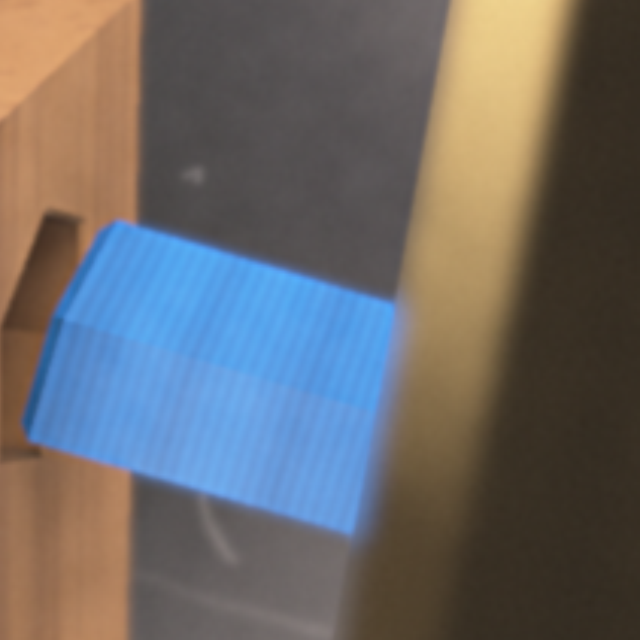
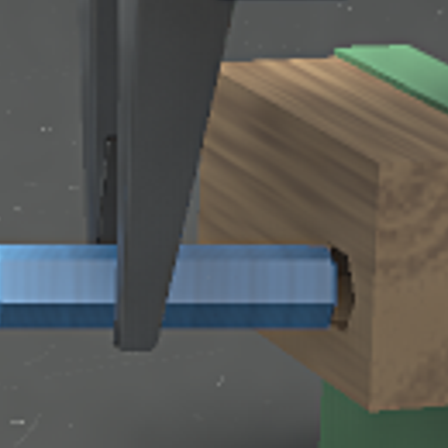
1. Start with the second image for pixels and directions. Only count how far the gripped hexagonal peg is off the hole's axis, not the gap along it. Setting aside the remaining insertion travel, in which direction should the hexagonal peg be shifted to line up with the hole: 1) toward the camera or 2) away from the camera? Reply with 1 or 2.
2

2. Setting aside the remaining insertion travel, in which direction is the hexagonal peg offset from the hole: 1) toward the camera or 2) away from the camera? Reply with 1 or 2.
1

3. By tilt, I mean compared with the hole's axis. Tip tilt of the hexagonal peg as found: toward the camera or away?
As found, the tip is tilted 12° toward the camera.

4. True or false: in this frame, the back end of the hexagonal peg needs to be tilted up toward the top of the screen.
False
